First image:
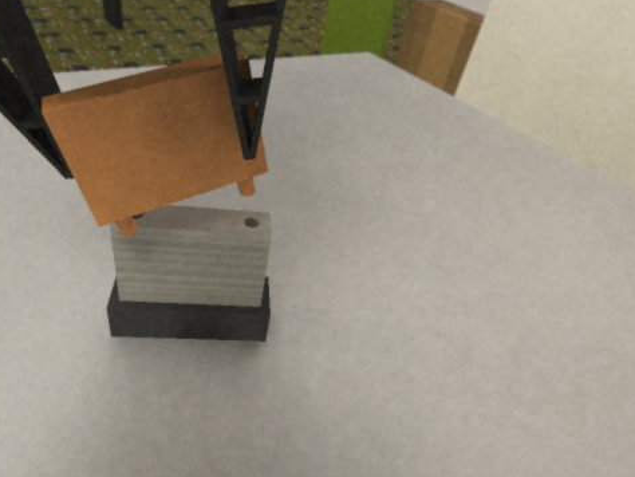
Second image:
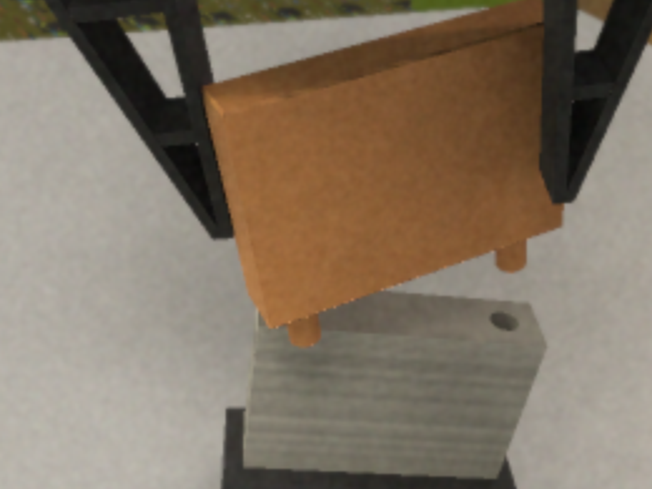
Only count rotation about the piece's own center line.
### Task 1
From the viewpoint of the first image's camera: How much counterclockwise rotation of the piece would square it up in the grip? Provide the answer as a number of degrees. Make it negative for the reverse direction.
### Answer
-23
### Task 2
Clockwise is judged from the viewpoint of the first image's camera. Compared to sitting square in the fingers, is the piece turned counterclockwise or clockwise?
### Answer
Counterclockwise
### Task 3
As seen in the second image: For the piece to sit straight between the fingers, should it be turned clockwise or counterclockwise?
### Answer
Clockwise
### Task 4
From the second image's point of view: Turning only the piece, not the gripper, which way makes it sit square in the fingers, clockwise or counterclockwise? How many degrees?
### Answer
23 degrees clockwise
